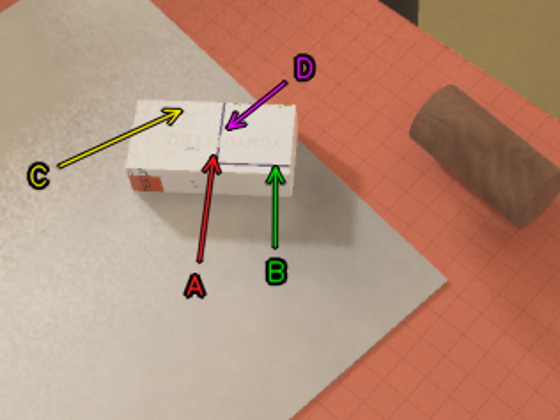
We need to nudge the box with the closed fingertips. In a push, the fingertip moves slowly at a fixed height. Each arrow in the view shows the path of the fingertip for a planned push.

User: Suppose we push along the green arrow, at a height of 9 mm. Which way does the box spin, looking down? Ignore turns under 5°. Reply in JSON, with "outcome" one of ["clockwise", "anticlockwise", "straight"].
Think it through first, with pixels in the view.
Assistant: The push goes from [275, 246] to [275, 168].
In the view, it goes mostly up.
The center of mass is at [214, 147].
The push's line passes right of the center of mass.
Pushing up, right of the center of mass, turns it counterclockwise.
Answer: {"outcome": "anticlockwise"}
